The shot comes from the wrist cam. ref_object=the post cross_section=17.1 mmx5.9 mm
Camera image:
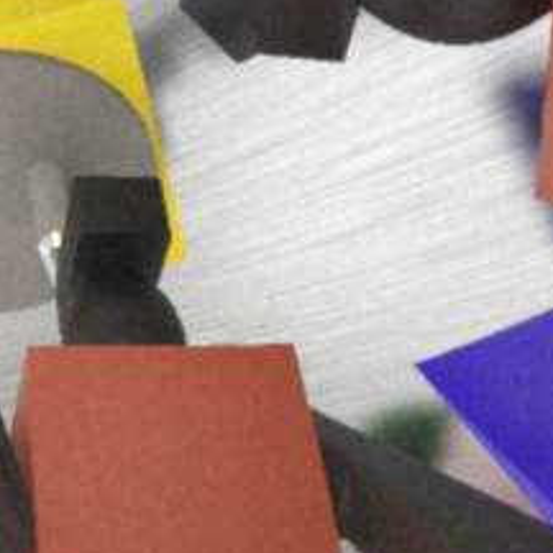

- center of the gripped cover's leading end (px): [105, 230]
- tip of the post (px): [66, 273]
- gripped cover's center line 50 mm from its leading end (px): [140, 516]
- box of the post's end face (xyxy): [50, 245, 80, 299]
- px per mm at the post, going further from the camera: 4.0
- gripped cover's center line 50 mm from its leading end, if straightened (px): [164, 503]
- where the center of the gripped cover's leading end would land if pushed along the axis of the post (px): [102, 218]
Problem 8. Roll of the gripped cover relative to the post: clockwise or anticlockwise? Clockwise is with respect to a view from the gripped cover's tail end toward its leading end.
clockwise
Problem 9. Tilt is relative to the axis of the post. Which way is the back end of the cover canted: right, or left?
It's canted left.
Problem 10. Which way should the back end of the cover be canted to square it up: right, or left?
It should be canted right.
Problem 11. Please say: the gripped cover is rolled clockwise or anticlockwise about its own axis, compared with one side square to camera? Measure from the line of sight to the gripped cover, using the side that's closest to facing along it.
clockwise
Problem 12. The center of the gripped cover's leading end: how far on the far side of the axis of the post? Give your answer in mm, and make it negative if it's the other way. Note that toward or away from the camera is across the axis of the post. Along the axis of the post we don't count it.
-11.0
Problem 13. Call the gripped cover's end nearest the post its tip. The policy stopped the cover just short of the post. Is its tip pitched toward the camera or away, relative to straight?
Its tip is pitched toward the camera.
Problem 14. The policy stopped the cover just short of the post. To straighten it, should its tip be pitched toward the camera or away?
Its tip should be pitched away from the camera.
